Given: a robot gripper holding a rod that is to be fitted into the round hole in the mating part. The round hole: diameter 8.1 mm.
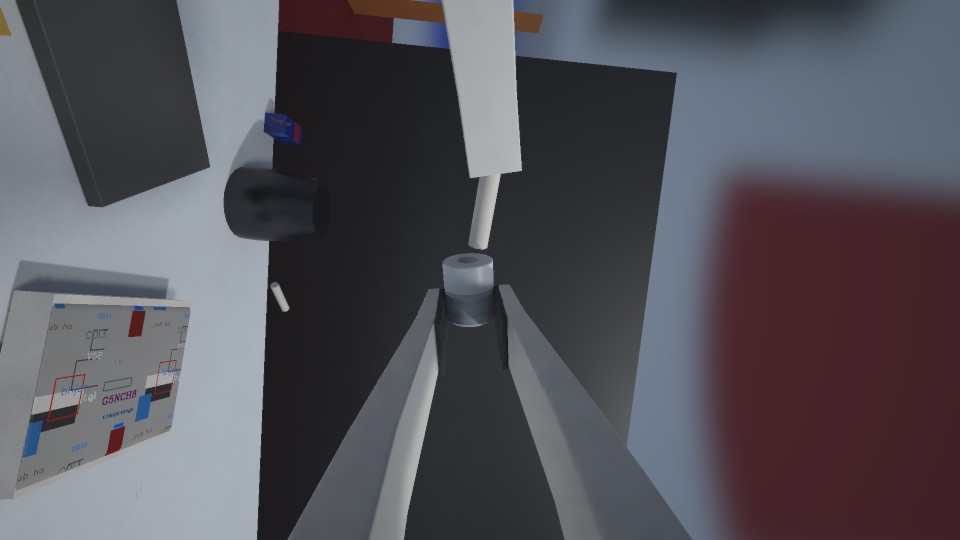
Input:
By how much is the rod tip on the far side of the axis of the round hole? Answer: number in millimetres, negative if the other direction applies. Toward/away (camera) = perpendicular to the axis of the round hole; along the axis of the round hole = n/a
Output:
10.3
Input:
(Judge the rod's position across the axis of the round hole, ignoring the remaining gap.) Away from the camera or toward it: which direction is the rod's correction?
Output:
Toward the camera.
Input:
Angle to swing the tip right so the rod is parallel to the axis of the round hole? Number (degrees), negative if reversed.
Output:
12
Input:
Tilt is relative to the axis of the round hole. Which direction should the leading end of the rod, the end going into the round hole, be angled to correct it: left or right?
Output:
right
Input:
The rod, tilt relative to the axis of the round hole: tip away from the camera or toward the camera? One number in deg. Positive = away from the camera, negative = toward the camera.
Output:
1
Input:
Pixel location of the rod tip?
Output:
(477, 246)
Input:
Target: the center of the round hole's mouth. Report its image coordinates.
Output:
(467, 260)
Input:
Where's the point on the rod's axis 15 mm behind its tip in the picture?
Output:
(484, 209)
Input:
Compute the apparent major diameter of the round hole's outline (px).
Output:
21
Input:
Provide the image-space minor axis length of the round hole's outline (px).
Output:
6
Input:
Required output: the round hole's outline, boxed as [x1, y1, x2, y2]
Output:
[456, 256, 478, 263]
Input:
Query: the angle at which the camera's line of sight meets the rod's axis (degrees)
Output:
75
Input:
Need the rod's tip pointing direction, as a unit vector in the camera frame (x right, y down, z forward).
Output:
[-0.17, 0.93, 0.32]
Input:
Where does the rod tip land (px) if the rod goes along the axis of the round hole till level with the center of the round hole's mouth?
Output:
(477, 251)
